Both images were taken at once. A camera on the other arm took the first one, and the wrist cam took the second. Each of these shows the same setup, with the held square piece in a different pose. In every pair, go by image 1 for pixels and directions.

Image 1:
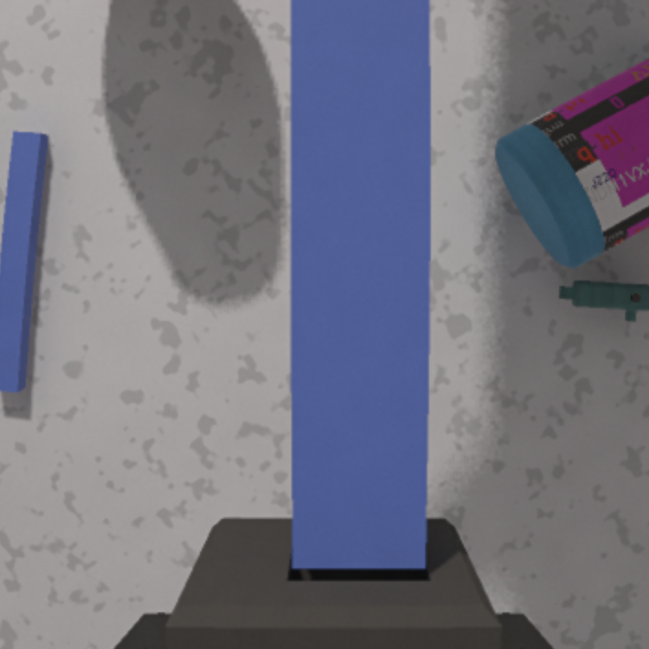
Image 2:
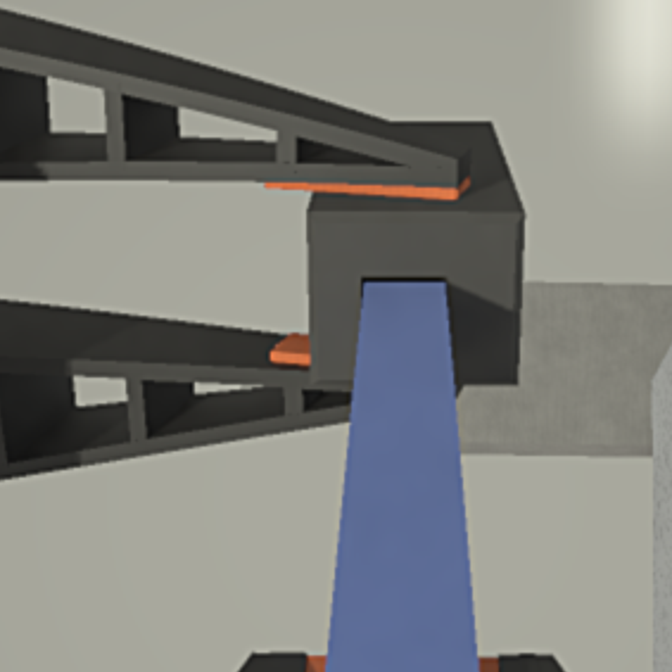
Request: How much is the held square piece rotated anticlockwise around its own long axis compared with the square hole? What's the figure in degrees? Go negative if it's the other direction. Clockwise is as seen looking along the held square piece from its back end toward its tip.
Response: 0
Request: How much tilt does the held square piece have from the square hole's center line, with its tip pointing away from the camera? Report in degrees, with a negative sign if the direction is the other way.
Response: 0
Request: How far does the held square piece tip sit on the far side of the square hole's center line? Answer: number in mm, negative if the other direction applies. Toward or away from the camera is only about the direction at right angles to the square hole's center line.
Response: 0
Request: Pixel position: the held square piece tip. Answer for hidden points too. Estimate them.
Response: (357, 550)
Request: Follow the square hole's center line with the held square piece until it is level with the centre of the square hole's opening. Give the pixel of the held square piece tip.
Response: (357, 560)
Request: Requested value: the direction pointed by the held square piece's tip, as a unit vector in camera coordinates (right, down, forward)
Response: [0.00, 0.97, 0.24]

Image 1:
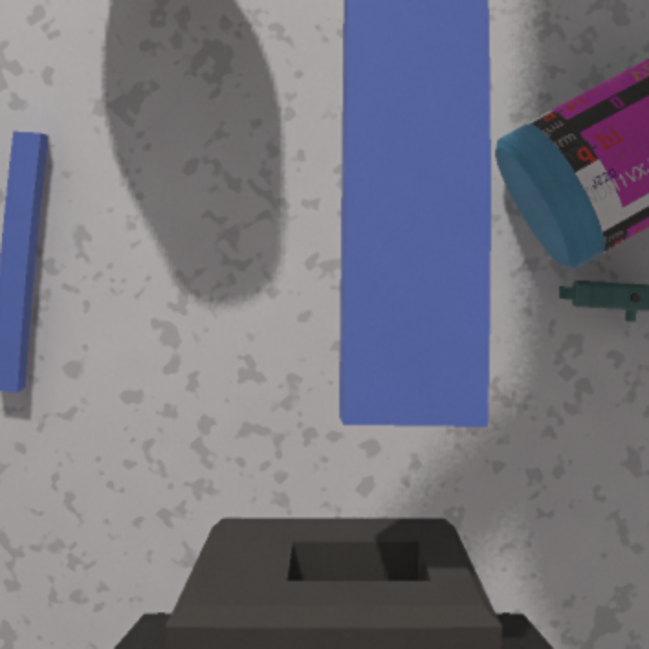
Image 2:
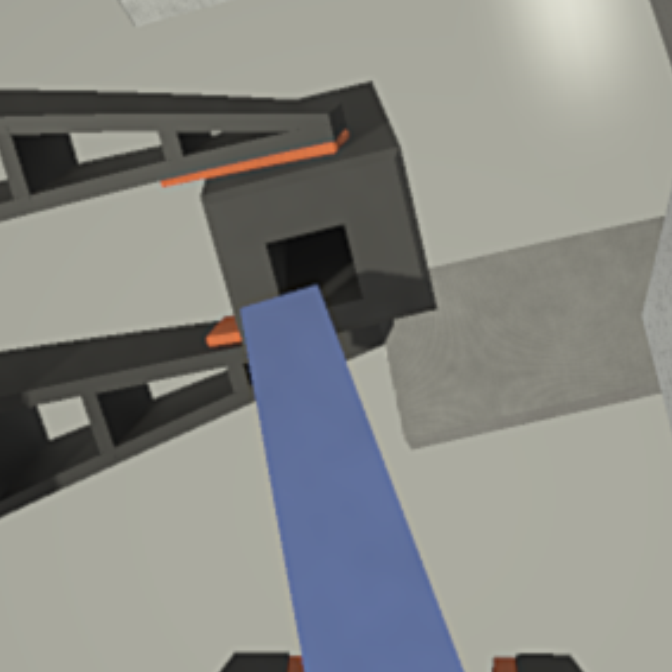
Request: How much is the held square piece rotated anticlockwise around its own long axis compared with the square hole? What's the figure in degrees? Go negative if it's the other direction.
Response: 1
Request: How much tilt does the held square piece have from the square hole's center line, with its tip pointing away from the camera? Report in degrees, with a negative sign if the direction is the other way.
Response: -5
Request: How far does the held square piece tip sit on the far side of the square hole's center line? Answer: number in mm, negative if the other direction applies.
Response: -4
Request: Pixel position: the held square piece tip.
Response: (408, 421)
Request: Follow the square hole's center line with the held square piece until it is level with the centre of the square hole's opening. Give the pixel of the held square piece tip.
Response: (406, 576)
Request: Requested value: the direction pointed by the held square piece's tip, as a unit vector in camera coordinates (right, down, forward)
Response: [-0.01, 0.99, 0.15]
